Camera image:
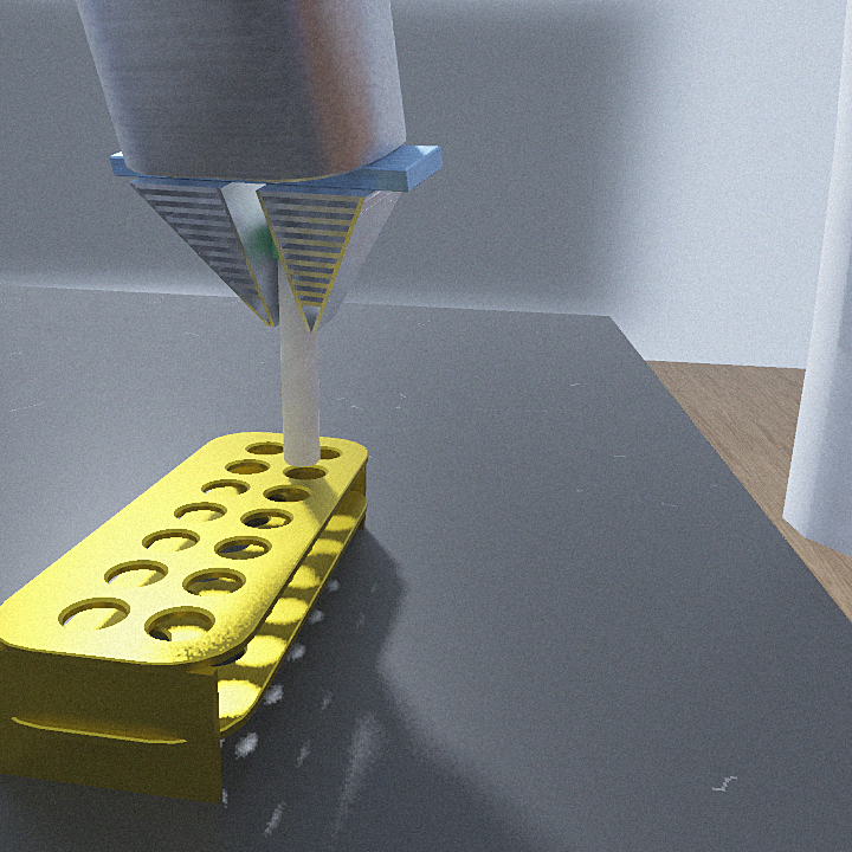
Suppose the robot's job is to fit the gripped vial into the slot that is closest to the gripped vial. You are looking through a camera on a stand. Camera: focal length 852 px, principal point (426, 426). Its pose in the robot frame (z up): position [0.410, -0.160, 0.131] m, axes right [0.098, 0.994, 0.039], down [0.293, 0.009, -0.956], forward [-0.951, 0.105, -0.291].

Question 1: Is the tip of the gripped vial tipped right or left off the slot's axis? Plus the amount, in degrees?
Right, 1°
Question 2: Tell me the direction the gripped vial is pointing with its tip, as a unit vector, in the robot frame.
[0.02, 0.02, -1.00]
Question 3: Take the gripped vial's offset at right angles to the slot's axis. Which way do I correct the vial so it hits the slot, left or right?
right
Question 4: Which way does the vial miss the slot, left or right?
left
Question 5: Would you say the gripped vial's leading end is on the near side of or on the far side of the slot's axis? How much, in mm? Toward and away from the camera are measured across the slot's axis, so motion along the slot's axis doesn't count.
Near side, 2 mm
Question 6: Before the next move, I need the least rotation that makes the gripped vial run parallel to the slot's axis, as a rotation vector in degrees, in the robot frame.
[-1, 1, 0]
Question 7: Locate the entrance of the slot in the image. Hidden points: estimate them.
(305, 471)
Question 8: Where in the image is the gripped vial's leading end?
(302, 461)
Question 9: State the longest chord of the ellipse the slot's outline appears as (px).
41 px
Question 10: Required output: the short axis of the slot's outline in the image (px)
14 px
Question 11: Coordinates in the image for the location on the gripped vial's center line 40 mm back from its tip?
(299, 340)
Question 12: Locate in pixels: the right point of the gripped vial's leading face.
(318, 460)
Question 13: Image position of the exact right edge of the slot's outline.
(326, 471)
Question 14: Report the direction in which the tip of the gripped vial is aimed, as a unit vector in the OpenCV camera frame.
[-0.02, 0.96, 0.28]
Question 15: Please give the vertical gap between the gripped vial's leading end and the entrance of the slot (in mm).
4 mm
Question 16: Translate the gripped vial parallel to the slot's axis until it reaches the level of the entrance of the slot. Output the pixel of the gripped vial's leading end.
(302, 473)
